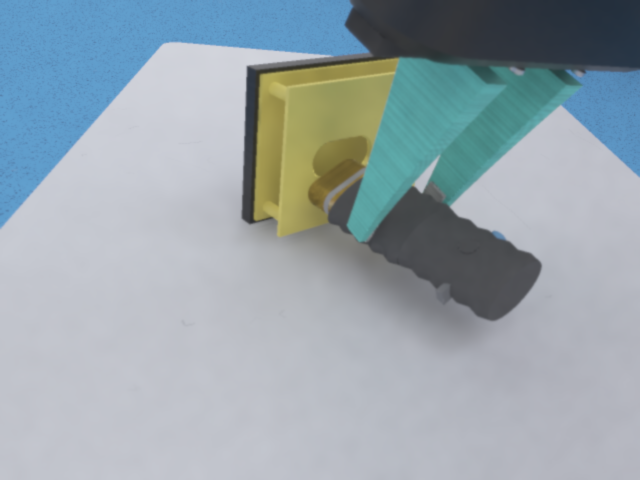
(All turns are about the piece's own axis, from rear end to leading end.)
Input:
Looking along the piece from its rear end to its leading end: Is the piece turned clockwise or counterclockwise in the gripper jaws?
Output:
Counterclockwise
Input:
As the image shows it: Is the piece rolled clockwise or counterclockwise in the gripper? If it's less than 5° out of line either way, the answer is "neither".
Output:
Counterclockwise
